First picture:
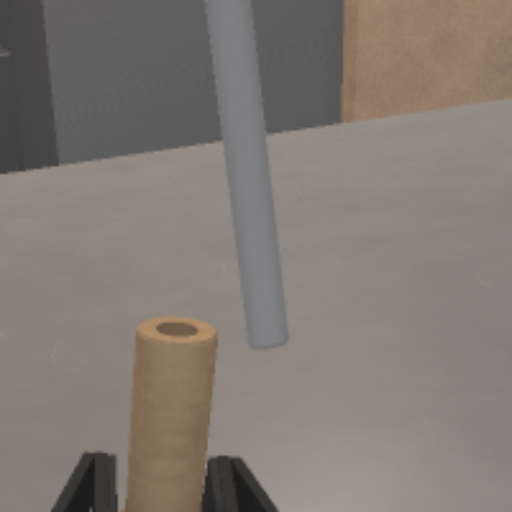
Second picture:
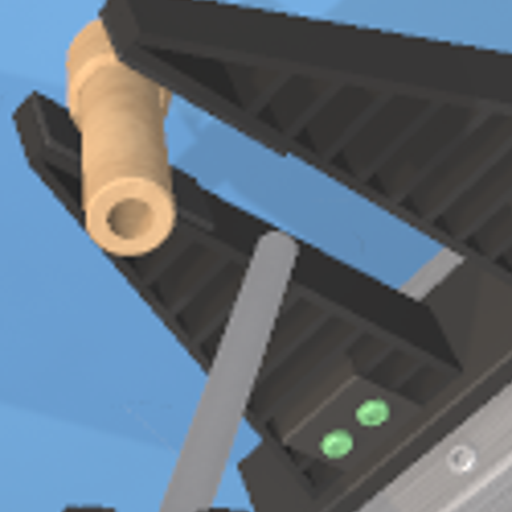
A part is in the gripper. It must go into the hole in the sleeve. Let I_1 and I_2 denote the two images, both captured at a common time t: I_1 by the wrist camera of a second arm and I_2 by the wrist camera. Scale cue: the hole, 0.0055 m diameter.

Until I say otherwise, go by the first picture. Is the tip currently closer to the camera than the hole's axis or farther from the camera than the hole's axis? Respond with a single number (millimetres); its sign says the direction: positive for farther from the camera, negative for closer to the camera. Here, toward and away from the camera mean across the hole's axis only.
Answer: -13.0
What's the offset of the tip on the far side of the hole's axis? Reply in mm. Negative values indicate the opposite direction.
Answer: -13.0
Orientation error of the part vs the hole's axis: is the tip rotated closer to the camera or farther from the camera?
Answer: closer
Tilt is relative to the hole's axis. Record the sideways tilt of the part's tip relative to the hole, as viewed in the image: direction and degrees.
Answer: Right, 13°
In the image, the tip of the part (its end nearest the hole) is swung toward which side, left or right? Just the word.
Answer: right
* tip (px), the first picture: (269, 346)
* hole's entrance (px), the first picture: (177, 329)
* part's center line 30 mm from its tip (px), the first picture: (236, 71)
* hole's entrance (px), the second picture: (130, 219)
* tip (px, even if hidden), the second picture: (278, 247)
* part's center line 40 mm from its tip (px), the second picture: (201, 463)
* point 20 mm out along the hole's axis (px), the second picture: (139, 318)
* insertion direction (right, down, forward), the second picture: [0.02, -0.66, 0.75]
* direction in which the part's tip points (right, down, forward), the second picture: [0.31, -0.64, 0.70]
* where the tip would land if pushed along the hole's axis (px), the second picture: (274, 230)
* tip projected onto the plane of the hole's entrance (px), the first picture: (265, 374)
